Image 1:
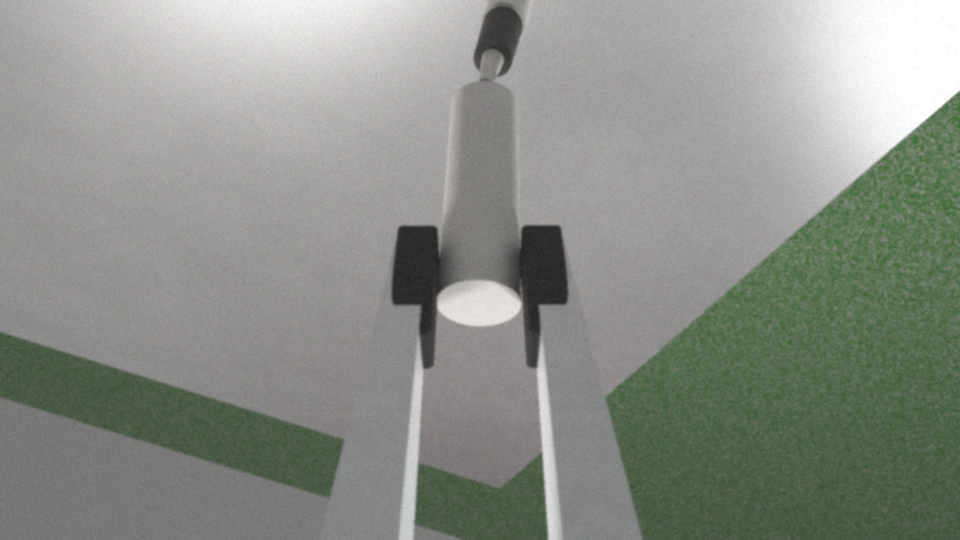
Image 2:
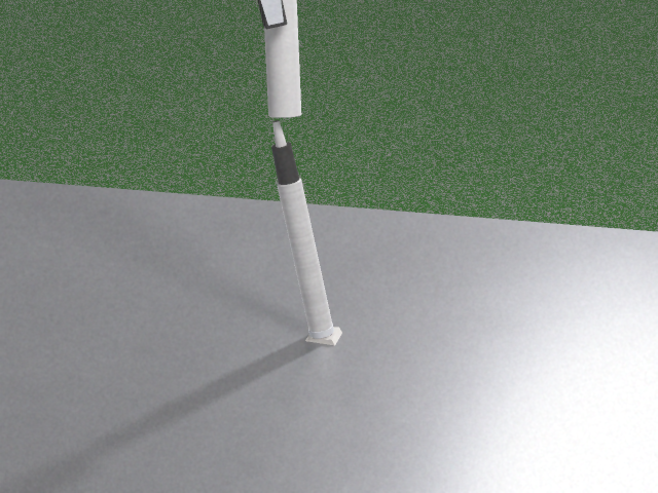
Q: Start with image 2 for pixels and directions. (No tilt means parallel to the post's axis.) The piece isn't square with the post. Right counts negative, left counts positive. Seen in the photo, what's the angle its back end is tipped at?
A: -10°
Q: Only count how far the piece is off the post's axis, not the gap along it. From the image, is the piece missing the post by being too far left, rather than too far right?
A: No
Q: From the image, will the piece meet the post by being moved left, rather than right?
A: Yes
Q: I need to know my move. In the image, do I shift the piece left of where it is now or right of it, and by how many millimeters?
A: Left of it, 4.4 mm
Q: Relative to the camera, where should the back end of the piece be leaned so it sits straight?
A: Toward the camera
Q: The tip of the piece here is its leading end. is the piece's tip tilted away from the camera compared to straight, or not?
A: no
